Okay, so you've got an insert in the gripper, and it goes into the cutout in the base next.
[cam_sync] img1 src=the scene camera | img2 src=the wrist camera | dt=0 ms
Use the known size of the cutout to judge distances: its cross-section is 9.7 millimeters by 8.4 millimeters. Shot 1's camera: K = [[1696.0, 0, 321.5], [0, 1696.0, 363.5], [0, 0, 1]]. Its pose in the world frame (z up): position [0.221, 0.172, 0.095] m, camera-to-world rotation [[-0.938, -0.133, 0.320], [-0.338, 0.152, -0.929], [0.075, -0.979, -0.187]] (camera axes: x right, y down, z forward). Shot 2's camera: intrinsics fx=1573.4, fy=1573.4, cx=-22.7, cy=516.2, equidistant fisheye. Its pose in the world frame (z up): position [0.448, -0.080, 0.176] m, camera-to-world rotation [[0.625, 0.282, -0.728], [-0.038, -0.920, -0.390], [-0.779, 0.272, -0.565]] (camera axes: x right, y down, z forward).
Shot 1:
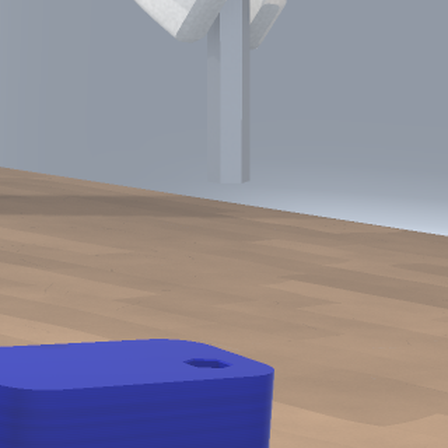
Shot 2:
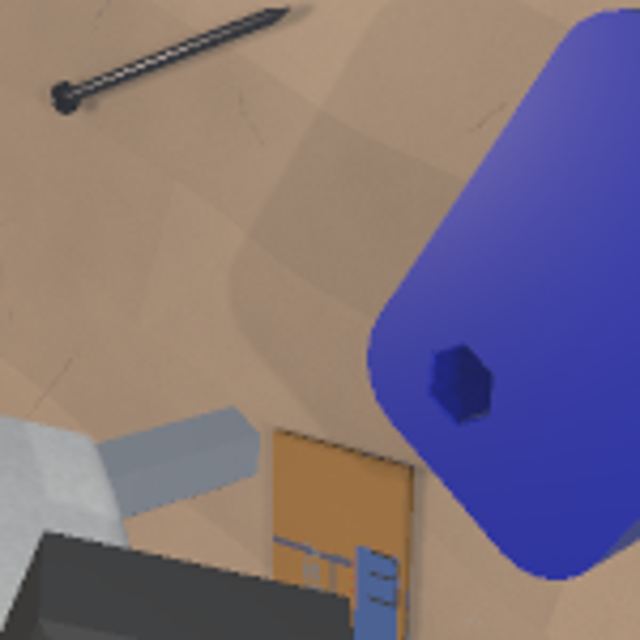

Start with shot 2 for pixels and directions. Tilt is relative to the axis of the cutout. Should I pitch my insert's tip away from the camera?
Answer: No.

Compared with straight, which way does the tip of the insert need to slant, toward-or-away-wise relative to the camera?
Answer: Toward the camera

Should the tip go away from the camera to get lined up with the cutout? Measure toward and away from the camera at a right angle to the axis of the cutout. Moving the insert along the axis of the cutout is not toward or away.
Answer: no

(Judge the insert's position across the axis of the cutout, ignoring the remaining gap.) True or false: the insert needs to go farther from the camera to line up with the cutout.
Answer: False

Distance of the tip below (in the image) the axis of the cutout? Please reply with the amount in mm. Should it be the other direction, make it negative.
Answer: -2

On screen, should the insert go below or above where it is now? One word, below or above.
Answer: below

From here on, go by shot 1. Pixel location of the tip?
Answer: x=228, y=181

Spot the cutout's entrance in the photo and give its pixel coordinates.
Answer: x=208, y=363

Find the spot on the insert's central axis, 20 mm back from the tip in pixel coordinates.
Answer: x=228, y=77

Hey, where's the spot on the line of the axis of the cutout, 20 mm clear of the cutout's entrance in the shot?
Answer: x=214, y=264

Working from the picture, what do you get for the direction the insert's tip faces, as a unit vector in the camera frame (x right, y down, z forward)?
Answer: [-0.01, 0.97, 0.23]

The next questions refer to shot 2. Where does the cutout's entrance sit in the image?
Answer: x=460, y=385

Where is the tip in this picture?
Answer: x=231, y=445

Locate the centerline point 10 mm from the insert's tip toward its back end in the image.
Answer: x=164, y=465

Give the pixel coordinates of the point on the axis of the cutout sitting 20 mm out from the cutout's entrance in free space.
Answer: x=354, y=425

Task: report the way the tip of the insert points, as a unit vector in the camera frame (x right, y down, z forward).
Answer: [0.75, -0.22, 0.62]

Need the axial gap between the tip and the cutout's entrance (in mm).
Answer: 37

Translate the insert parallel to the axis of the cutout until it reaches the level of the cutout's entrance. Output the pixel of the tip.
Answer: x=443, y=369

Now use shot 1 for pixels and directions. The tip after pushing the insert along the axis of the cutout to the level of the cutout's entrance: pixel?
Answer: x=216, y=365
